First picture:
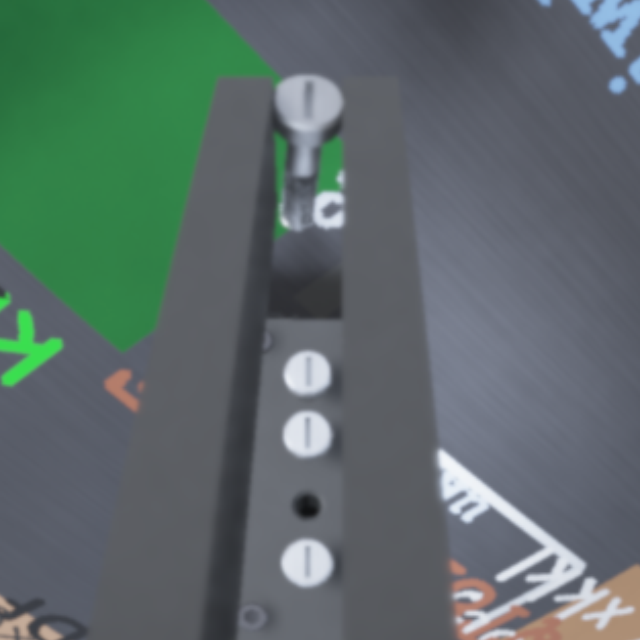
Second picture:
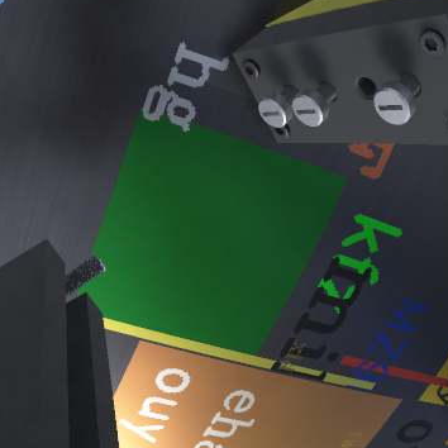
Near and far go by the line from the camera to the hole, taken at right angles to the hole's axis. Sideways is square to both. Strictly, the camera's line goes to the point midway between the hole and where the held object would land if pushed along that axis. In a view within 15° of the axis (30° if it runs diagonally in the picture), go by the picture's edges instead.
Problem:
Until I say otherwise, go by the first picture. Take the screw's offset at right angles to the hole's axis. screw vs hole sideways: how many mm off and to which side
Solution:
1.1 mm, left
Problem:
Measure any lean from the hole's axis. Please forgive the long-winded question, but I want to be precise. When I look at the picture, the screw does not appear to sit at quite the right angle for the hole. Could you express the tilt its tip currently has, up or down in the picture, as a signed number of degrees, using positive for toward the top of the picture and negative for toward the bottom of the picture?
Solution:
-7°
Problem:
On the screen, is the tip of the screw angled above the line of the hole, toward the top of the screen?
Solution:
No
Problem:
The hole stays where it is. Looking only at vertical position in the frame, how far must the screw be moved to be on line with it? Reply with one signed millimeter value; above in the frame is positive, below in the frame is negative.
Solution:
-29.9 mm
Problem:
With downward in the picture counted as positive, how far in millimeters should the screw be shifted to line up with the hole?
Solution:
+29.9 mm
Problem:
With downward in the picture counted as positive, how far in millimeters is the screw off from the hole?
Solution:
-29.9 mm
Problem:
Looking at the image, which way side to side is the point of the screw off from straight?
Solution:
Left
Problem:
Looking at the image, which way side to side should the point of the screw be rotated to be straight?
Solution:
Right
